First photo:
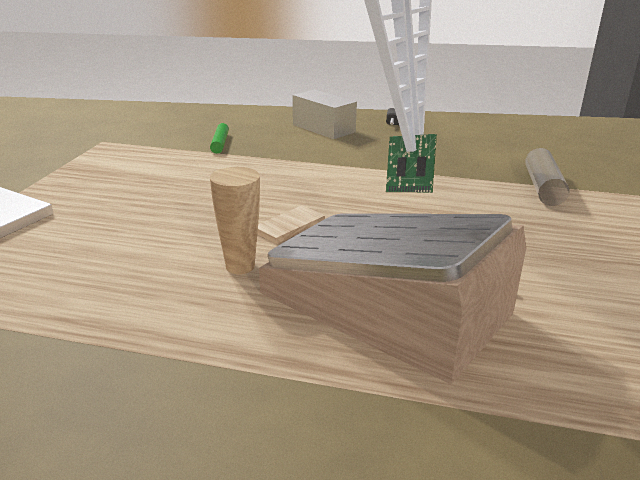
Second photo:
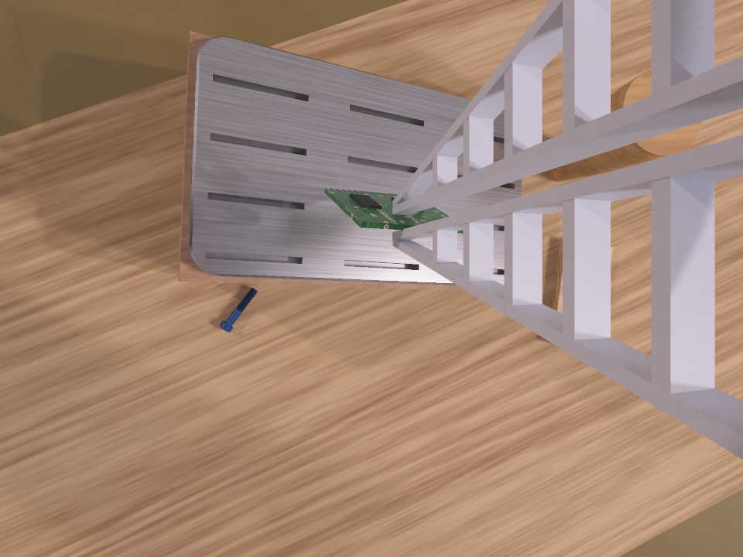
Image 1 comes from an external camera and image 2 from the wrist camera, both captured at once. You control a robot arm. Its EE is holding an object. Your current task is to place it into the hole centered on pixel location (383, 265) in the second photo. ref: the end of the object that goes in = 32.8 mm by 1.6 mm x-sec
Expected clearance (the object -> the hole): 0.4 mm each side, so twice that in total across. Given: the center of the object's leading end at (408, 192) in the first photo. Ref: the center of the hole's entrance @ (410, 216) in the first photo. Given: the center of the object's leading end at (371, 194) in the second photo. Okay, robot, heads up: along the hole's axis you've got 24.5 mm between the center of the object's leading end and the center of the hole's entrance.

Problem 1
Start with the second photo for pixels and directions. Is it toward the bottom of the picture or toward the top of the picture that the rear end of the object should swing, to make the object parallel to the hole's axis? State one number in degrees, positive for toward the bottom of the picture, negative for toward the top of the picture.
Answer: -23
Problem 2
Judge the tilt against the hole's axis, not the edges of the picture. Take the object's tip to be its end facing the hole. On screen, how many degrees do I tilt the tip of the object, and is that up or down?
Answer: 23°, down
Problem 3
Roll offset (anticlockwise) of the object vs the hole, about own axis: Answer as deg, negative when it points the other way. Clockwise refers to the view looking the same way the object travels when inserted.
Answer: 2
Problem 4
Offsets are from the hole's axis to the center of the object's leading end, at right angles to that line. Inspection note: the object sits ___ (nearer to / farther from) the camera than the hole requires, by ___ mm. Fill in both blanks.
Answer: Nearer to, 10.9 mm
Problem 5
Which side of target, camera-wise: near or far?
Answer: Near.
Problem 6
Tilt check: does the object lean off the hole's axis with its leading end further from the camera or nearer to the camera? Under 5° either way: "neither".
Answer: further
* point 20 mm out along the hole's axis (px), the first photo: (405, 188)
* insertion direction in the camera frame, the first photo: [0.22, 0.93, 0.30]
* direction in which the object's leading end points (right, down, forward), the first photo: [-0.07, 1.00, 0.00]
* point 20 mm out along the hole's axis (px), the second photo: (407, 263)
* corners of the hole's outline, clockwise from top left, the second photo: (344, 259), (419, 264), (418, 270), (343, 266)
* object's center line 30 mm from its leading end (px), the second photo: (409, 221)
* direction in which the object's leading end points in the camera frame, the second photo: [-0.35, -0.42, 0.84]
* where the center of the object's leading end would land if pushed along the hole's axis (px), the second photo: (344, 204)
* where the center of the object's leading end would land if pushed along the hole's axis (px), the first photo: (415, 229)
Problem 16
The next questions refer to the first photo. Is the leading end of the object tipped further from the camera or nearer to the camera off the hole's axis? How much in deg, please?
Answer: nearer, 20°
